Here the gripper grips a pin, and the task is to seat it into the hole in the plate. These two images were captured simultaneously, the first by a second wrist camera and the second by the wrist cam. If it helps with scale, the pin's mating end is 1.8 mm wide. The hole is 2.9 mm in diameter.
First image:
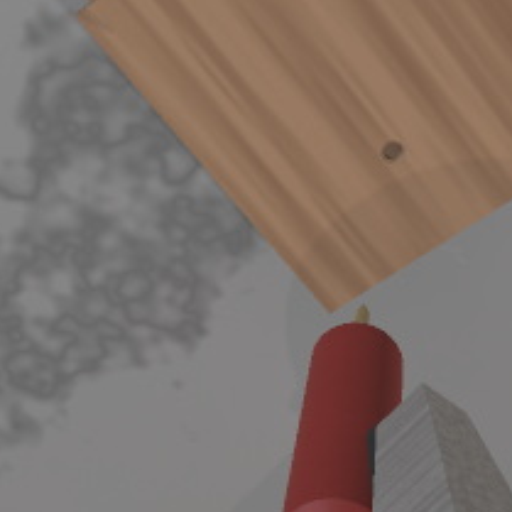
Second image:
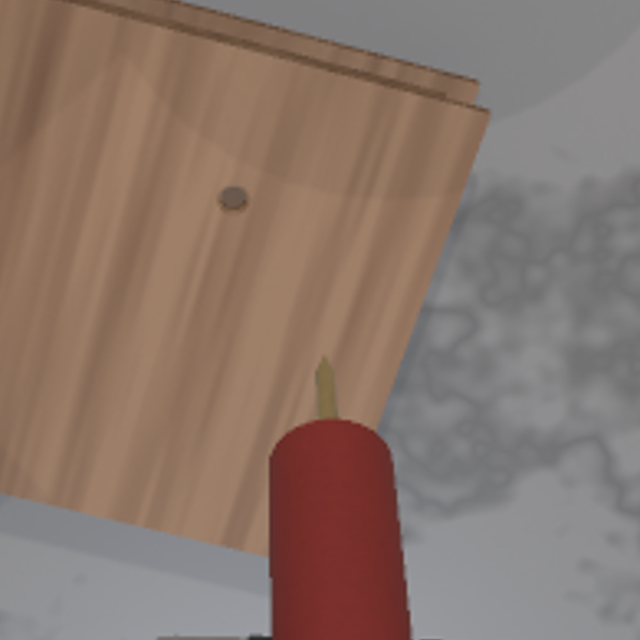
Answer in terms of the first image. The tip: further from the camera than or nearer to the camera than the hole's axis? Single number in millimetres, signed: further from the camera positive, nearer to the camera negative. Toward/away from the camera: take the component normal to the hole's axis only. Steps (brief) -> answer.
The first image: tip at [363, 304], hole at [393, 152]
The second image: tip at [323, 356], hole at [233, 199]
Let g be the gap along the axis, d the offset away from the first image's camera, and s the offset to the right in the first image
s ≈ -7.4 mm
In the first image it looks 18.3 mm out along the axis: 0.43 g + 0.9 d + 0.04 s = 18.3
In the second image it looks 14.5 mm out along the axis: 0.4 g - 0.69 d - 0.6 s = 14.5
Solving: g = 33.3 mm, d = 4.7 mm
=> +4.7

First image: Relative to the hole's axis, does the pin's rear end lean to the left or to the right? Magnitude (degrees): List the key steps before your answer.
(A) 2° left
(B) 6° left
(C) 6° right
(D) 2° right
Tip at [363, 304]
30 mm back along its center line: [349, 429]
If it were straight, that would be at [382, 452]
The difference has a component of 28.0 px to the left
At about 9.4 px/mm, that's 28.0 / 9.4 = 3.0 mm
Its rear end leans asin(3.0 / 30) = 6° that way, so its tip points to the right
=> B

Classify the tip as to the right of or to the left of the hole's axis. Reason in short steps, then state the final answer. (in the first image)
Tip at [363, 304], hole at [393, 152]
Gap along the axis ≈ 33.6 mm
Pushed straight in, it lands at [349, 188]
Its miss has a component of 49.4 px to the left
Scale that way ≈ 6.64 px/mm
Offset = 49.4 / 6.64 = 7.4 mm
=> left

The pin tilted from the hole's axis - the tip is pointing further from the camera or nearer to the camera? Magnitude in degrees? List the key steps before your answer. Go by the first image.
If it were straight, the pin would be seen about 32° from end-on
It's seen about 26° from end-on
Its rear end leans 32 - 26 = 6° nearer to the camera, so its tip points further from the camera
=> 6° further
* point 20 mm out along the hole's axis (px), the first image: [406, 213]
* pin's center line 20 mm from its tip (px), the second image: [332, 500]
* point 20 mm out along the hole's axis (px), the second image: [232, 278]
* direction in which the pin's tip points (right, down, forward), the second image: [0.03, -0.55, 0.84]
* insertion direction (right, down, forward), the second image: [0.03, -0.42, 0.91]
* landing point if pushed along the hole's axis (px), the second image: [311, 211]

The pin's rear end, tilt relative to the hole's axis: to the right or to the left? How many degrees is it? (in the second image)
0°

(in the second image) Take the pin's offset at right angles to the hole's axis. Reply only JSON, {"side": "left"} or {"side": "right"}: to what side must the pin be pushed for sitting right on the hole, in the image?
{"side": "left"}

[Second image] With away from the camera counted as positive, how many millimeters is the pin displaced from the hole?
1.8 mm

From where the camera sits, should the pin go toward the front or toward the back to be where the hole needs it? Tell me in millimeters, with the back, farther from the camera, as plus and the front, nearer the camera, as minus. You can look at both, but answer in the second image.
-1.8 mm
